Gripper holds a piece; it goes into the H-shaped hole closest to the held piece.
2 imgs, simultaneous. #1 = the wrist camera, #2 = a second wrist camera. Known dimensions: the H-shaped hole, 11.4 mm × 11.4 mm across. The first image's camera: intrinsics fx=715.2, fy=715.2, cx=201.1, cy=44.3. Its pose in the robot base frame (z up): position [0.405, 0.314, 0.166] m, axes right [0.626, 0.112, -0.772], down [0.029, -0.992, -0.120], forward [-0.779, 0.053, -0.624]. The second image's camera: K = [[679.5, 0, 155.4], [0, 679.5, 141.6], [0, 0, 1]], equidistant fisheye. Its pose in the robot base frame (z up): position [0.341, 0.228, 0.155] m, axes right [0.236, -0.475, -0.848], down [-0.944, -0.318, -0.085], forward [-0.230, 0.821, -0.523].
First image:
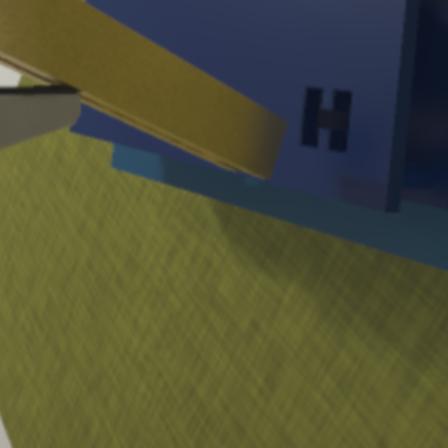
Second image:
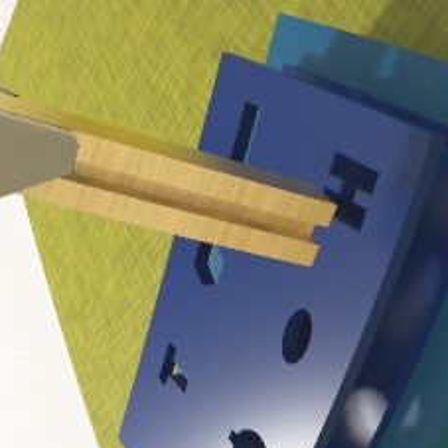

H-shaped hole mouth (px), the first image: (324, 119)
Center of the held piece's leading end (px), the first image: (256, 145)
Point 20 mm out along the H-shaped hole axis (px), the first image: (249, 113)
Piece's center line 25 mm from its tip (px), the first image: (165, 98)
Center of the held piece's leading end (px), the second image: (310, 223)
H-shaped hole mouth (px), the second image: (346, 191)
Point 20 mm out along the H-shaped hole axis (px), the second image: (267, 186)
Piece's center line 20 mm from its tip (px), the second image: (203, 195)
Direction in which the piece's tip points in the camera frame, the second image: [0.92, 0.27, 0.28]
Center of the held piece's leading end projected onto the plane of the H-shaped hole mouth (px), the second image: (362, 223)
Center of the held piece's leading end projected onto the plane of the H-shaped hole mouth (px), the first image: (306, 148)
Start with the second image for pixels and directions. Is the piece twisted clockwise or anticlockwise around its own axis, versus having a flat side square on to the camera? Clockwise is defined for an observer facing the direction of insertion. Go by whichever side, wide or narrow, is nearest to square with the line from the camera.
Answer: Clockwise
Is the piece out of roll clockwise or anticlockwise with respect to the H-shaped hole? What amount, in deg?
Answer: 0°
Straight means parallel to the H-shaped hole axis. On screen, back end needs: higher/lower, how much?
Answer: Lower, 11°
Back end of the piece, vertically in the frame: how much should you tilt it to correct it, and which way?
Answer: 11°, down
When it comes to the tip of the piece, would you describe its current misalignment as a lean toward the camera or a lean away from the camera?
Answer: Toward
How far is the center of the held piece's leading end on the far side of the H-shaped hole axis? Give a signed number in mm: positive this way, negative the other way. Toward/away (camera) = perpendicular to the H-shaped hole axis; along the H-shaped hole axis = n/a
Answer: -4
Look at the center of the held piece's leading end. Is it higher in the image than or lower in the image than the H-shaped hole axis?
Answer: Lower
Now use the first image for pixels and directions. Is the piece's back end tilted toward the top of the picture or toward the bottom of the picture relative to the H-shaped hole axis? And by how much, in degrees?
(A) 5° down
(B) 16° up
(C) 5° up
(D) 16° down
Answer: B
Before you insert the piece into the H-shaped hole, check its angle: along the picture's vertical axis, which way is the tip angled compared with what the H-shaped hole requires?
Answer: Down
